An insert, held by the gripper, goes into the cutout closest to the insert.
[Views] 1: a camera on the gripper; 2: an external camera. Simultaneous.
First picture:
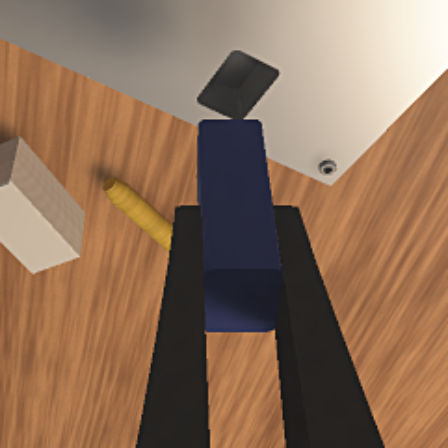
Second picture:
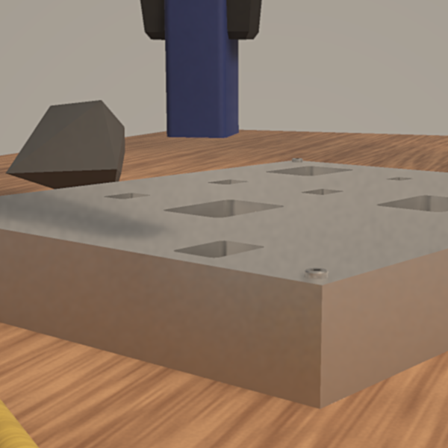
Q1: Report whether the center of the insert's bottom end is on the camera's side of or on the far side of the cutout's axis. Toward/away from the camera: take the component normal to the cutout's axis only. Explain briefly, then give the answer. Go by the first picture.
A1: The first picture: tip at [228, 151], cutout at [237, 86]
The second picture: tip at [203, 134], cutout at [219, 248]
Let g be the gap along the axis, d the offset away from the first picture's camera, and s the offset to the right in the first picture
s ≈ -3.6 mm
In the first picture it looks 13.9 mm out along the axis: 0.6 g + 0.8 d + 0.01 s = 13.9
In the second picture it looks 26.5 mm out along the axis: 0.98 g - 0.19 d - 0.01 s = 26.5
Solving: g = 26.5 mm, d = -2.5 mm
Answer: camera's side

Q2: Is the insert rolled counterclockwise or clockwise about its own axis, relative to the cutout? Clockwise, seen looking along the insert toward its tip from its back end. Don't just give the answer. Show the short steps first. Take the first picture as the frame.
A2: Across its tip, its midline runs from [197, 151] to [259, 151]
Matched to the cutout, that would run from [201, 139] to [254, 163]
So it's rolled about 30° counterclockwise
Answer: counterclockwise

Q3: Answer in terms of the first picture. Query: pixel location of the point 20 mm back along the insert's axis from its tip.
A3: [233, 218]

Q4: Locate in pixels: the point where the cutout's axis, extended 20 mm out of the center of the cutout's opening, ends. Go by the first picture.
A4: [243, 139]

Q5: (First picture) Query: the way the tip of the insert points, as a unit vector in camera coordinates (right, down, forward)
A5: [-0.01, -0.67, 0.75]

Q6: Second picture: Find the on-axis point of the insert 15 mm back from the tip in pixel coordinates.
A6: [203, 68]

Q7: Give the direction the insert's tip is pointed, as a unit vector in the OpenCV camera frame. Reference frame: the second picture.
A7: [0.00, 0.98, 0.22]

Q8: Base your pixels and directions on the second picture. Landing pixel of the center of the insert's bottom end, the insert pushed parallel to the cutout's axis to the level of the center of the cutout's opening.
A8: [204, 246]

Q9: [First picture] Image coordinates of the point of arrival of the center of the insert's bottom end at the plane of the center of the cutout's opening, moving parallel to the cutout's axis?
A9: [222, 80]

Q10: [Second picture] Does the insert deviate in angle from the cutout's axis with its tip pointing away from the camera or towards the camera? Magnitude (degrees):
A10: 0 deg
